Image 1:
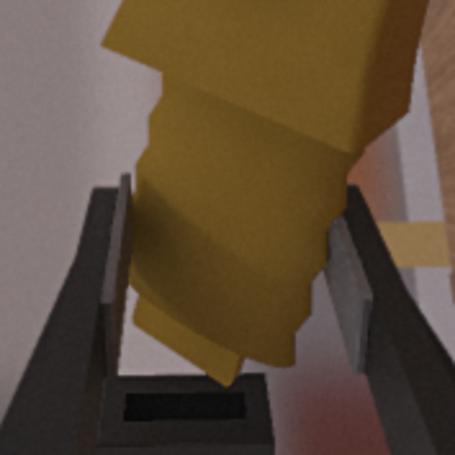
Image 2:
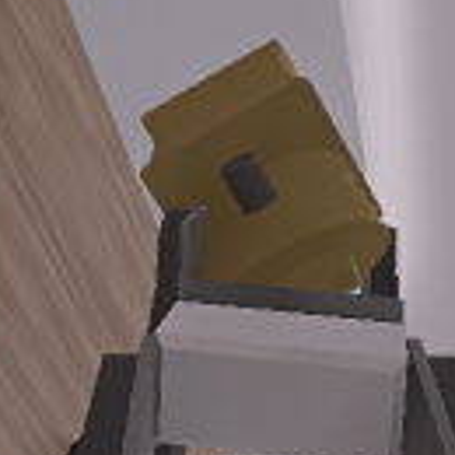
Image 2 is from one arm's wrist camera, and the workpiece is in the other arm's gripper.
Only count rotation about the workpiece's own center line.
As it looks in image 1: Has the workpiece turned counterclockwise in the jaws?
no

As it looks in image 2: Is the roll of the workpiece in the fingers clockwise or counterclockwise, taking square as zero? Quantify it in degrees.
30.6 degrees counterclockwise

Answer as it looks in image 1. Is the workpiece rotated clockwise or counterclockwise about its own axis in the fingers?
clockwise

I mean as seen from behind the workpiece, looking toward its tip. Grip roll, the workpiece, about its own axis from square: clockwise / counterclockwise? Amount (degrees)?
30.6 degrees clockwise
